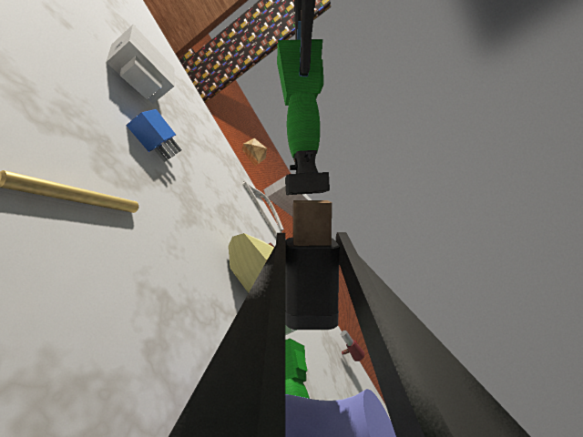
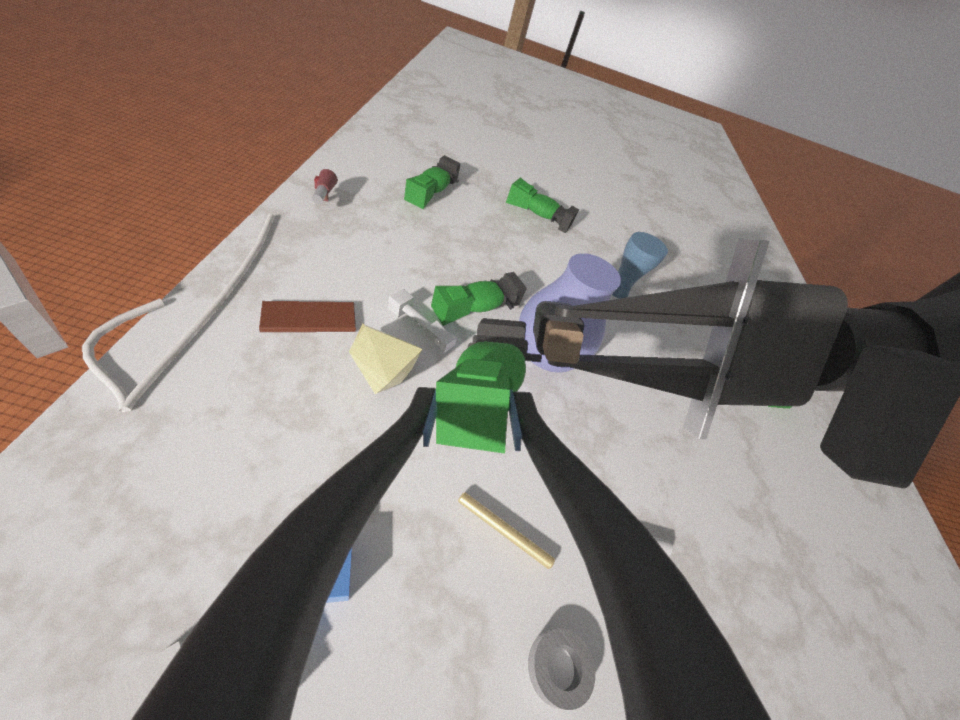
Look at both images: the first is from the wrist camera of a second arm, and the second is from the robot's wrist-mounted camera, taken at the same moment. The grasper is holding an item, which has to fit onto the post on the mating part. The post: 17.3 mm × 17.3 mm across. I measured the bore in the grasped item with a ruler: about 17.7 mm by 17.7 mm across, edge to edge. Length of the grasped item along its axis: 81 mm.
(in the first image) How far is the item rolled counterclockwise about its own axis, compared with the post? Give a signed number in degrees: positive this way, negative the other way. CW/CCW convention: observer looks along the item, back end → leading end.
3
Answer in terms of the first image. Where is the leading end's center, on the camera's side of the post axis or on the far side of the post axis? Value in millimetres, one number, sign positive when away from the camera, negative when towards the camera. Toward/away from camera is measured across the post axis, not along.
31.9
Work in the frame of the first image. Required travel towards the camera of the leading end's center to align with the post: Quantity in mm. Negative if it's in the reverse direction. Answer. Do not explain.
31.9
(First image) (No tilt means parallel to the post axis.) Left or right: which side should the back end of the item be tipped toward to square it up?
Right
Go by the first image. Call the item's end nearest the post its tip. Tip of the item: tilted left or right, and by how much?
Right by 4°
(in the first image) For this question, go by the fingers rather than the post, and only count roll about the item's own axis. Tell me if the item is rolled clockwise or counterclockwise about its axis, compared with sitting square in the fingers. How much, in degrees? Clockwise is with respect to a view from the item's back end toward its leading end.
0°
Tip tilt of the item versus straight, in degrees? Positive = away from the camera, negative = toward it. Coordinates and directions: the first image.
-5°
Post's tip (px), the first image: [311, 201]
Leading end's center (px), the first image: [306, 193]
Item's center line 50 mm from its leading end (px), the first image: [301, 106]
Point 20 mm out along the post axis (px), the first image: [312, 158]
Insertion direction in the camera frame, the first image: [0.00, 0.99, 0.13]
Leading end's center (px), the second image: [502, 341]
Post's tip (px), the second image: [564, 346]
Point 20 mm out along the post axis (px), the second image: [569, 358]
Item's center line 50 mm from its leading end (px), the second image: [486, 380]
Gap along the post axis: 2.6 mm
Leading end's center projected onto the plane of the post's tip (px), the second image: [502, 339]
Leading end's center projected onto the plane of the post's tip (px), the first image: [306, 197]
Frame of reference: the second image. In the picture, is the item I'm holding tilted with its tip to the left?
No
